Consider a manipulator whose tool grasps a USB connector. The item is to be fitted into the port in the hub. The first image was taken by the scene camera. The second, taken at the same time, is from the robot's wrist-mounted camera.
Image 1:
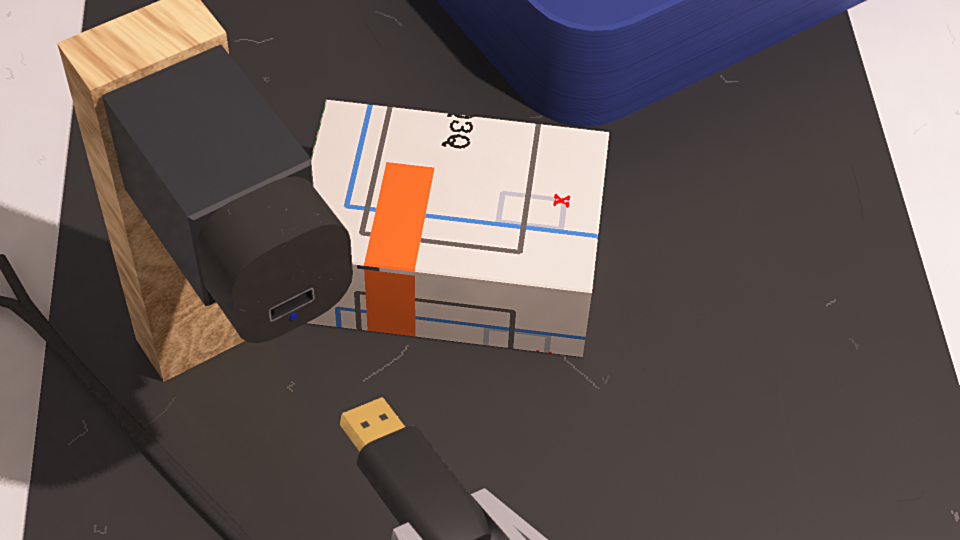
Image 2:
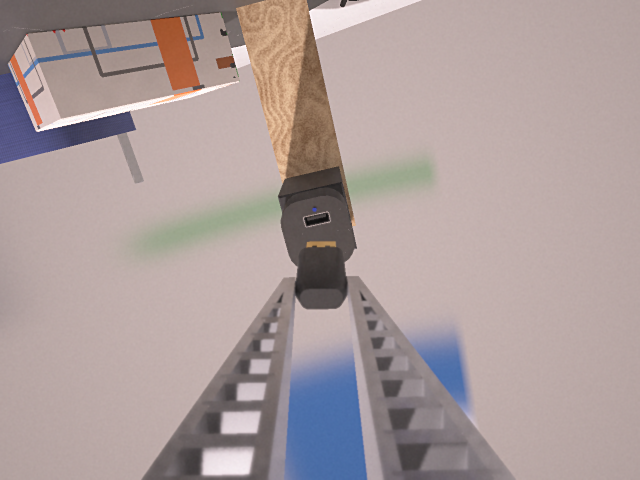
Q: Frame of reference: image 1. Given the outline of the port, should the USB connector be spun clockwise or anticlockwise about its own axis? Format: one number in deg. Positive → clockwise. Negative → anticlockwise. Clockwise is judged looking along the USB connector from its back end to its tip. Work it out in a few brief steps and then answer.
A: Across its tip, its midline runs from (340, 418) to (381, 402)
Matched to the port, that would run from (340, 421) to (381, 399)
So it's rolled about 12° clockwise
Answer: -12

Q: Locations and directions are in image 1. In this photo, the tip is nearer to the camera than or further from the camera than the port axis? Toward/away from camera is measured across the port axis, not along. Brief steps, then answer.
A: Image 1: tip at (360, 410), port at (291, 304)
Image 2: tip at (321, 246), port at (316, 219)
Let g be the gap along the axis, d the offset away from image 1's camera, and s the offset to the right in image 1
s ≈ -1.5 mm
In image 1 it looks 31.1 mm out along the axis: 0.85 g + 0.53 d = 31.1
In image 2 it looks 11.2 mm out along the axis: 0.28 g - 0.82 d + 0.5 s = 11.2
Solving: g = 37.7 mm, d = -1.7 mm
Answer: nearer

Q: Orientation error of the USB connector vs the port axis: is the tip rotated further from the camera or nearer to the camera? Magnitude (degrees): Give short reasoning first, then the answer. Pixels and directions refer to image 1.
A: If it were straight, the USB connector would be seen about 62° from end-on
It's seen about 61° from end-on
Its back end leans 62 - 61 = 1° nearer to the camera, so its tip points further from the camera
Answer: further, 1°

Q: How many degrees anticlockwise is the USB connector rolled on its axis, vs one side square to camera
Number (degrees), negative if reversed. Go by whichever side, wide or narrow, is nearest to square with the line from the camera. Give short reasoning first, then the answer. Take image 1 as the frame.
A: Across its tip, its midline runs from (340, 418) to (381, 402)
Square to the camera, that would run from (341, 425) to (380, 395)
So it's rolled about 29° clockwise
Answer: -29
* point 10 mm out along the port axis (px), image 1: (311, 331)
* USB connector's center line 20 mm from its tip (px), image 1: (404, 468)
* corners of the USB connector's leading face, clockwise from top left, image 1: (341, 413), (382, 396), (380, 407), (339, 424)
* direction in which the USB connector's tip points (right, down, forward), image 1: [-0.56, -0.65, 0.51]
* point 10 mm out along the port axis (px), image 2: (316, 225)
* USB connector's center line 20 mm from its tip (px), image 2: (321, 265)
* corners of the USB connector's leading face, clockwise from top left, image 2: (306, 241), (335, 241), (335, 251), (307, 251)
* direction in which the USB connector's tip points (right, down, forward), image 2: [0.00, -0.36, 0.93]
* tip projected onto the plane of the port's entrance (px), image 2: (321, 220)
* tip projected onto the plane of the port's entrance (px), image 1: (285, 305)

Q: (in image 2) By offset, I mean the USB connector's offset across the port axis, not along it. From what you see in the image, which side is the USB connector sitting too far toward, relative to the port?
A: The right

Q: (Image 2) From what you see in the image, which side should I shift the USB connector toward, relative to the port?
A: The left
